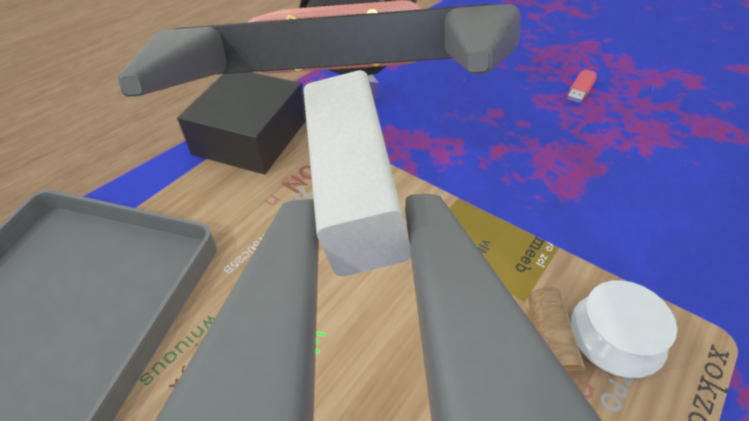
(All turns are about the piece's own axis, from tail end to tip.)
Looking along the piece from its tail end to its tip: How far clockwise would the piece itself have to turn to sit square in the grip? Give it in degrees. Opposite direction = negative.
10.4

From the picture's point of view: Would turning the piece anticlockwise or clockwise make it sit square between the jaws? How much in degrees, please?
clockwise, 10.4°
